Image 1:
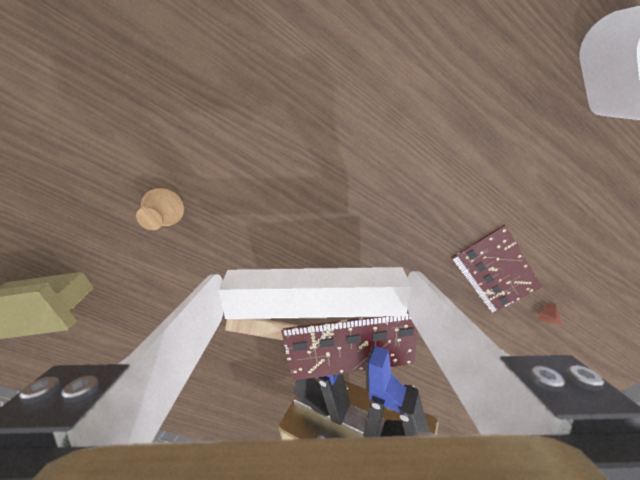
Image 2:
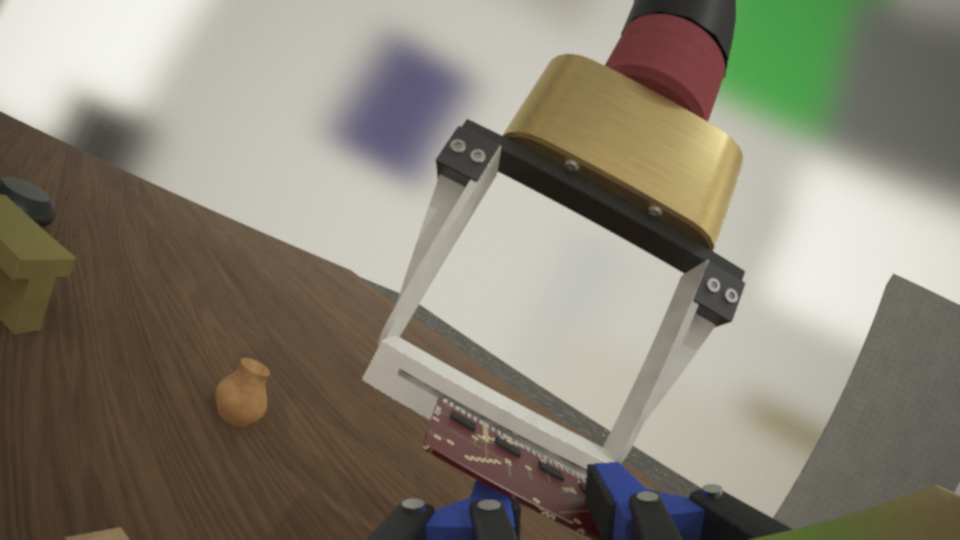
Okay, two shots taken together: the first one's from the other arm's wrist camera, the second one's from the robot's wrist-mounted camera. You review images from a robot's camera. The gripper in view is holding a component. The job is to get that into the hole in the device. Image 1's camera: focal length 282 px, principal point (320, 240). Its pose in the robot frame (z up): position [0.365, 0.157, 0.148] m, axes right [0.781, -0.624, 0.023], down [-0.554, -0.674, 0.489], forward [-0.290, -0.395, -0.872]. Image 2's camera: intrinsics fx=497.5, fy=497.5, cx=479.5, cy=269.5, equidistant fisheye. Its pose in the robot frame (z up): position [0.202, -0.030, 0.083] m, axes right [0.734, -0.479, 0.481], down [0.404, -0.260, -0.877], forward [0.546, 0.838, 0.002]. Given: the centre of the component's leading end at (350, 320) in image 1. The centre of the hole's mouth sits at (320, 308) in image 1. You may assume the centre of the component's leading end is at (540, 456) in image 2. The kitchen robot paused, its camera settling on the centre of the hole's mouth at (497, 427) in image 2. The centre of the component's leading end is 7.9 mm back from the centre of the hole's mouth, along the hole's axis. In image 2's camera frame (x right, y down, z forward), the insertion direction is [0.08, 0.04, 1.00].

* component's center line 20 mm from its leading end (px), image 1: (352, 347)
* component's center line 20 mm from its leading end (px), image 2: (549, 484)
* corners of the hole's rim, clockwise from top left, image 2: (401, 369), (595, 473), (591, 479), (398, 375)
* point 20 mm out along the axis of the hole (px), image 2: (493, 446)
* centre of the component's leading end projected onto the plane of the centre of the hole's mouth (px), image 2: (539, 448)
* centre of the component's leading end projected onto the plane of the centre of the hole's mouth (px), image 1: (351, 308)
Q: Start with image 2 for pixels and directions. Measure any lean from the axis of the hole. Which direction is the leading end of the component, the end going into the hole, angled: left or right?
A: left
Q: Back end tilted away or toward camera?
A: away
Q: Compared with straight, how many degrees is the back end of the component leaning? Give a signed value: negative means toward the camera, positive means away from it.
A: +2.4°
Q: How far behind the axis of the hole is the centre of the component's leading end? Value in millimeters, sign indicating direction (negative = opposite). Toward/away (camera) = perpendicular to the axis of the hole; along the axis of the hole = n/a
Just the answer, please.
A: 6.9
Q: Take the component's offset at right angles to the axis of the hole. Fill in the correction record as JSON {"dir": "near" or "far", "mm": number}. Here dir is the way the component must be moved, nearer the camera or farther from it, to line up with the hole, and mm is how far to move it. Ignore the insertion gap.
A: {"dir": "near", "mm": 6.9}
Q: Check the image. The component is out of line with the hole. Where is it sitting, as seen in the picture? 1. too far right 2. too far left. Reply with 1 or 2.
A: 1
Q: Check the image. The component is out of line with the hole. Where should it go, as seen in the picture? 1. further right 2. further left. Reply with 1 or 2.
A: 2
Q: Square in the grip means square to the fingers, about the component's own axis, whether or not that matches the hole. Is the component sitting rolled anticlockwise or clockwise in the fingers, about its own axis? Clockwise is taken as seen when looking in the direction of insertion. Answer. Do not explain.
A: clockwise
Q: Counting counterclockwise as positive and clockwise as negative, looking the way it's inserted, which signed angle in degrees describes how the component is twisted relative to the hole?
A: -3.4°
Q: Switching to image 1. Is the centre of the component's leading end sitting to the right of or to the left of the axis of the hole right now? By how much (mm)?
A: 14.9 mm right
